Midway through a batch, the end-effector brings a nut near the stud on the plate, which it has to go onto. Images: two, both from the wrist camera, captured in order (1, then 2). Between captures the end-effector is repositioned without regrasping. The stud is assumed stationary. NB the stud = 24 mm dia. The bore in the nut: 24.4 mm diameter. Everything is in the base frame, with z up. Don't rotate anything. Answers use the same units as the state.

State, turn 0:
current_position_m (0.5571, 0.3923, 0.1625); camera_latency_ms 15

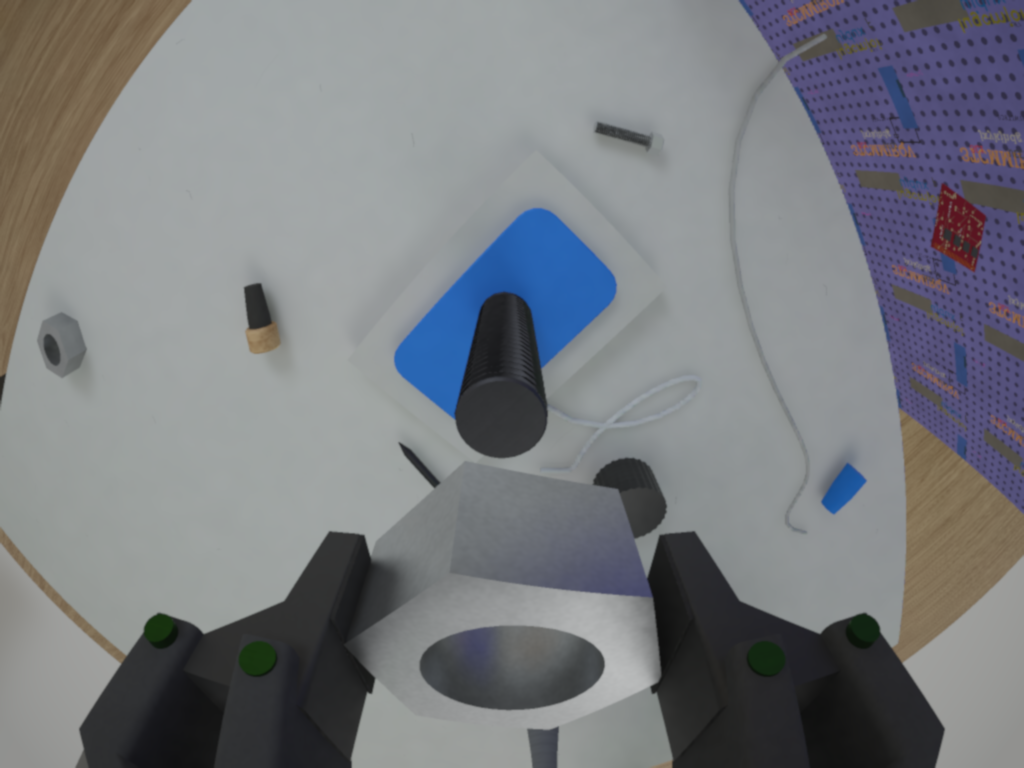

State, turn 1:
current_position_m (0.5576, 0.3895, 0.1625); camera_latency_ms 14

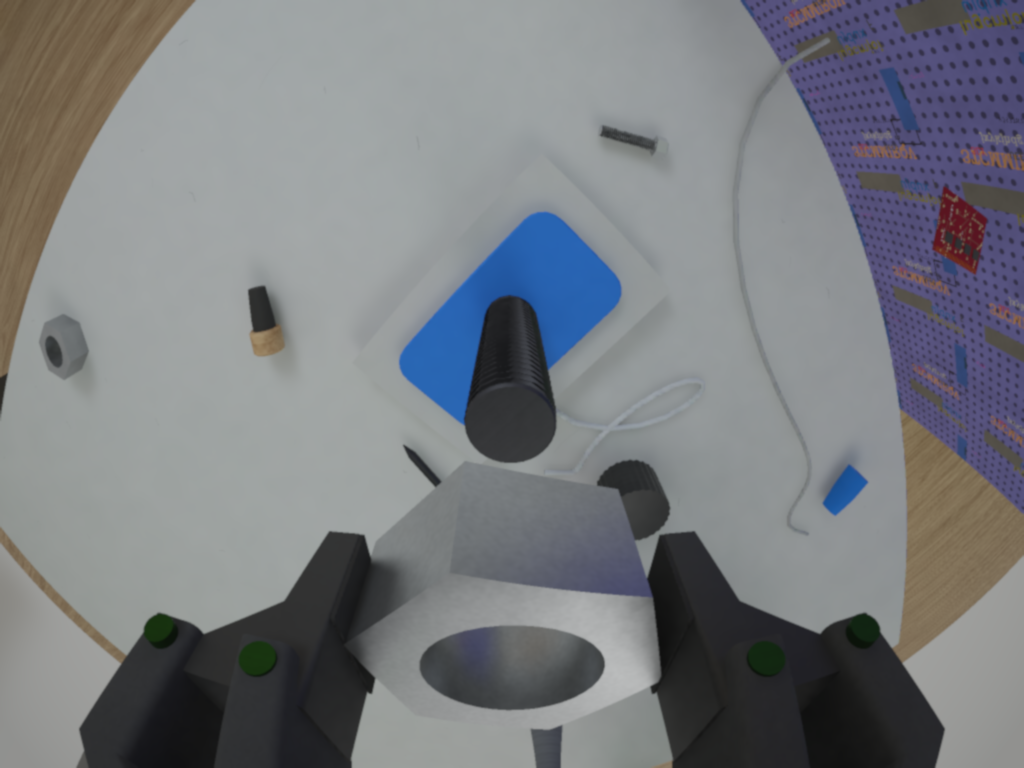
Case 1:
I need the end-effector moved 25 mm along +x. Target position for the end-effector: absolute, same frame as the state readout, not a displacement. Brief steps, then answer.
Now at (0.5576, 0.3895, 0.1625)
Move by (0.0250, 0.0000, 0.0000)
x: 0.5576 + 0.0250 = 0.5826
y: 0.3895 + 0.0000 = 0.3895
z: 0.1625 + 0.0000 = 0.1625
Answer: (0.5826, 0.3895, 0.1625)
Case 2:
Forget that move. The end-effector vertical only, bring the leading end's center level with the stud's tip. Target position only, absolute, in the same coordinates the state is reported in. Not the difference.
(0.5576, 0.3895, 0.1163)
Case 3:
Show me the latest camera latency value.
14 ms
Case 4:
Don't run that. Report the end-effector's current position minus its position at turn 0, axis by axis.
(0.0005, -0.0028, 0.0000)
